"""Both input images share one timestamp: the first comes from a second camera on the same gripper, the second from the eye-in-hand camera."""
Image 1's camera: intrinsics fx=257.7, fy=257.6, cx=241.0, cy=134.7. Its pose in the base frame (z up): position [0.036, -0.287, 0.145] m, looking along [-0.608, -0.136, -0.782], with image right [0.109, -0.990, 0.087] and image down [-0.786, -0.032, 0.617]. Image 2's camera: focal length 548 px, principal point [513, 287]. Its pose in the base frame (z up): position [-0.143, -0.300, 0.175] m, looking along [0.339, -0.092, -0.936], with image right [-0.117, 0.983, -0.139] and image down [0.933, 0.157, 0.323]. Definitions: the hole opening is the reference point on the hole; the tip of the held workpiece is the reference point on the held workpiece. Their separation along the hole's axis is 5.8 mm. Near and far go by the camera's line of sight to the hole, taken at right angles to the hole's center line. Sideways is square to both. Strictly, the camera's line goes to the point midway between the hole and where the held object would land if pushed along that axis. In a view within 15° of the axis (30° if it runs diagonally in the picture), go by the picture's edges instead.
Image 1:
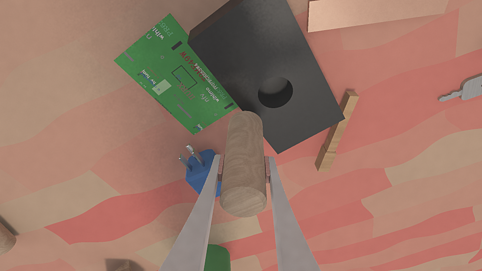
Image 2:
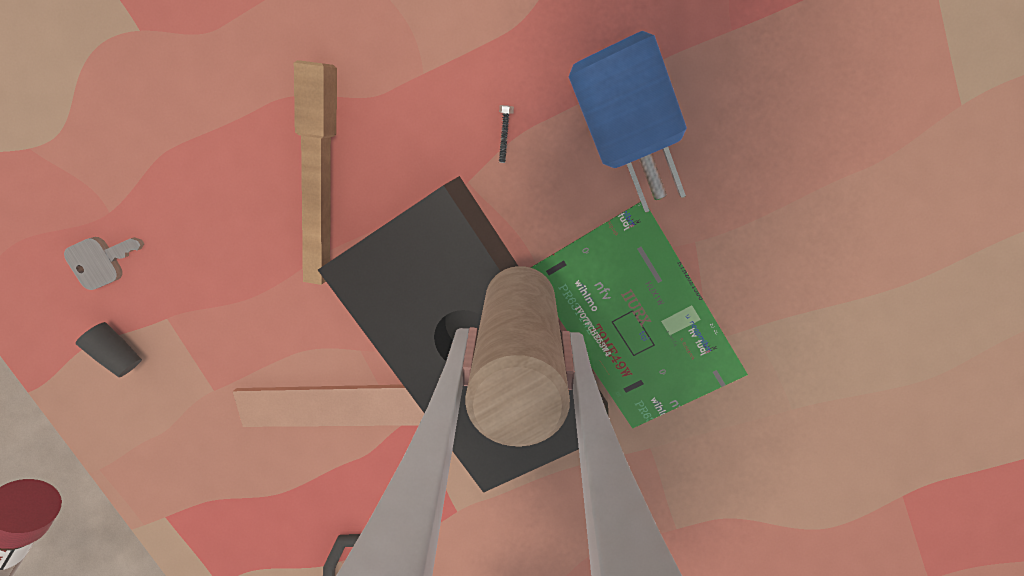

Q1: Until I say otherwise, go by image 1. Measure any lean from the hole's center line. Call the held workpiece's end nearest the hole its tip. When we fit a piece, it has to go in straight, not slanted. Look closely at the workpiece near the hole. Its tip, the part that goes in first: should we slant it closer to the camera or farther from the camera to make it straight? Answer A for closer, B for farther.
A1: A
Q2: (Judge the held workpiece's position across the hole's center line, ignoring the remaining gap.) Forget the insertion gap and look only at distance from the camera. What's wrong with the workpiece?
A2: Too far from the camera.
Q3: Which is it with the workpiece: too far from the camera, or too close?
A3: Too far from the camera, 14.7 mm.
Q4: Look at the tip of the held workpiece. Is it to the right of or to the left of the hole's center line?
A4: left
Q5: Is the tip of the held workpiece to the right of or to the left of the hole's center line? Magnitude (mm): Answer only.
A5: 26.6 mm left
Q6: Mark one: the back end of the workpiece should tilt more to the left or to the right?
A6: right
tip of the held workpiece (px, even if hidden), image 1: [245, 123]
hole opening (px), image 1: [275, 93]
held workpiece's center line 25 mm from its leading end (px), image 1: [244, 145]
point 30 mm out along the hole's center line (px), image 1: [284, 116]
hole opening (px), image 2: [465, 340]
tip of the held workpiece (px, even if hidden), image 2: [520, 297]
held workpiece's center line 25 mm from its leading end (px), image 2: [519, 325]
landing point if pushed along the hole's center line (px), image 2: [522, 292]
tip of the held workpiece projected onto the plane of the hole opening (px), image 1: [244, 119]
